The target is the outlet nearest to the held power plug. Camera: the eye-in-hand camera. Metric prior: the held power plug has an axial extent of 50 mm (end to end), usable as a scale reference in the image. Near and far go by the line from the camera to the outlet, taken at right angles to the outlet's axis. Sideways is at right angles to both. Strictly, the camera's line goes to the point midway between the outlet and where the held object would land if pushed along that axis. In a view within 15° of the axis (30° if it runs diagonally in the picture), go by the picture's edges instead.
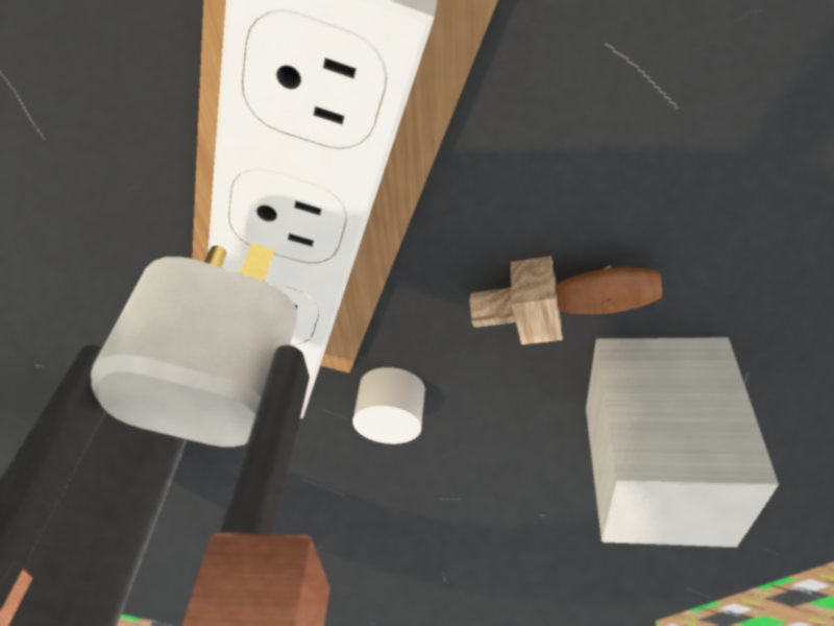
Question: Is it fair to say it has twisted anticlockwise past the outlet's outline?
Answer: No
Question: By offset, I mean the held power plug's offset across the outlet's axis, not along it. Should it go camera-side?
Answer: Yes.
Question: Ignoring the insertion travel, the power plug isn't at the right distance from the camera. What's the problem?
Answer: It's too far from the camera.
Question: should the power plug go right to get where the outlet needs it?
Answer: yes
